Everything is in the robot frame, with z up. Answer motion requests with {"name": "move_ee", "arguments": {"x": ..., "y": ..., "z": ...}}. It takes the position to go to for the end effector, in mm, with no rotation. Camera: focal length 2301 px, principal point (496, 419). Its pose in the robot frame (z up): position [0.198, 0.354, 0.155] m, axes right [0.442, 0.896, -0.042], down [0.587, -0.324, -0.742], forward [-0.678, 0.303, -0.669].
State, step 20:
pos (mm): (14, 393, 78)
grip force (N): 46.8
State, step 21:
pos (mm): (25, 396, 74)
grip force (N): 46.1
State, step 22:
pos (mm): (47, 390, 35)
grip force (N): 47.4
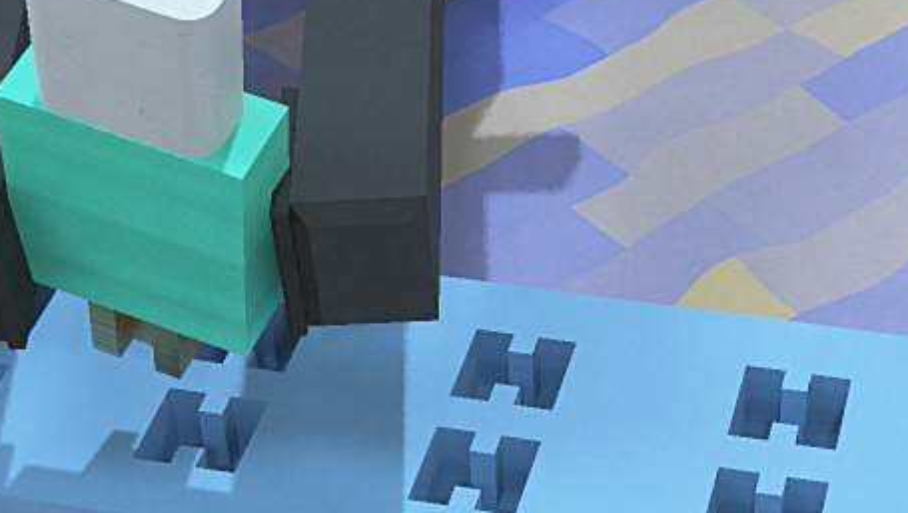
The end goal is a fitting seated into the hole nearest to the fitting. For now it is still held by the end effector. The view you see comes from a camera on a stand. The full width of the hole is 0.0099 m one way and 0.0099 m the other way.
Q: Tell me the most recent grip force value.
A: 47.4 N

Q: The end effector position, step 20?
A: (14, 393, 78)

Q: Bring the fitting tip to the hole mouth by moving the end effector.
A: {"name": "move_ee", "arguments": {"x": 51, "y": 391, "z": 25}}
